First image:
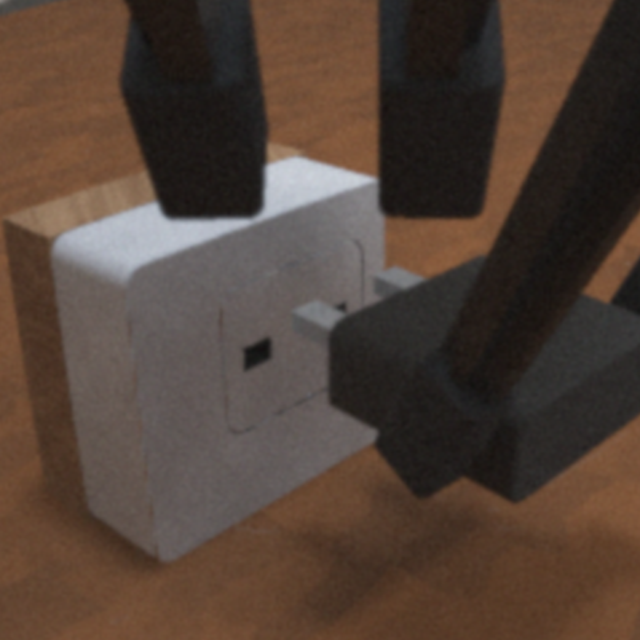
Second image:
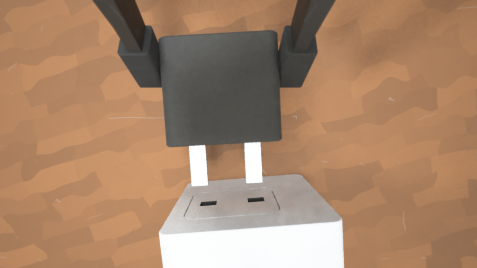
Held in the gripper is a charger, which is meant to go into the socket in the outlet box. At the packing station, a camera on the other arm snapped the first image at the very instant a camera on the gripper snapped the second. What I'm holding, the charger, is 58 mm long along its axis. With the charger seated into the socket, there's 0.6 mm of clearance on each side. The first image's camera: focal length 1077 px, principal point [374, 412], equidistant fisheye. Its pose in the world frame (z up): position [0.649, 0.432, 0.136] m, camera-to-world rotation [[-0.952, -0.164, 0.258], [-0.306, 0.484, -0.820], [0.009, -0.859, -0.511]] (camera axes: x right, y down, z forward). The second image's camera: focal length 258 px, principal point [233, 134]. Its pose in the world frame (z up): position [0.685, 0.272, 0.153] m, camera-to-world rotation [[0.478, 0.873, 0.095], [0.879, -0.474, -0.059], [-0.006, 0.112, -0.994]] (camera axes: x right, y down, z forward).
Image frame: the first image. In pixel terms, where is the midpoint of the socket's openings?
[296, 335]

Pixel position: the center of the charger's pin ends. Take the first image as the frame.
[343, 296]

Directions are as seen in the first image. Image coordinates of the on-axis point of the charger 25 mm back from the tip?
[443, 340]

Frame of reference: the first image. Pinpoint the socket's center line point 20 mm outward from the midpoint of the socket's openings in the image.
[370, 366]

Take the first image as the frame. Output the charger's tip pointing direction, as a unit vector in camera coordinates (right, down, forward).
[-0.73, -0.38, 0.57]

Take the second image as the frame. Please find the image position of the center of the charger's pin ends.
[227, 183]

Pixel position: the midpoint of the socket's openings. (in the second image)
[232, 201]

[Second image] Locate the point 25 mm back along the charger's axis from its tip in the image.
[223, 123]

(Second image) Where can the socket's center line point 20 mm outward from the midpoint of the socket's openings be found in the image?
[228, 159]

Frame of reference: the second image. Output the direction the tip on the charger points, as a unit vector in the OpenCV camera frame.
[0.06, 1.00, 0.08]

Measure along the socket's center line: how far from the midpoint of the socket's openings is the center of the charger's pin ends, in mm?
12.4 mm

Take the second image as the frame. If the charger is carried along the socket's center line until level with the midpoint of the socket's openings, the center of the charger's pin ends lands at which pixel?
[229, 212]

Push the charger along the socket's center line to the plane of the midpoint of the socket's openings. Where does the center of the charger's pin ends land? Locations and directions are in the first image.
[298, 278]

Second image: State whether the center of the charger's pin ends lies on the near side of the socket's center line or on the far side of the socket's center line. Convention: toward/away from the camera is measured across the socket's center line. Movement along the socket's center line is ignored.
near side

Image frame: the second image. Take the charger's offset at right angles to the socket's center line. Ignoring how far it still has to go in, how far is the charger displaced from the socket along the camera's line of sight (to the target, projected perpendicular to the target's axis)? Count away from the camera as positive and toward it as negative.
-12.3 mm

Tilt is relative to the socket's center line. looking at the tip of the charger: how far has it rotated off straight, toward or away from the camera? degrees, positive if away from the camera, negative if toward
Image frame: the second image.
-1.7°

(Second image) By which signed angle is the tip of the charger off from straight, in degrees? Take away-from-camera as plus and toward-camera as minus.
-1.7°

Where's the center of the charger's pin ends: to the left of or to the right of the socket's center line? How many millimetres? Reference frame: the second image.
1.4 mm left
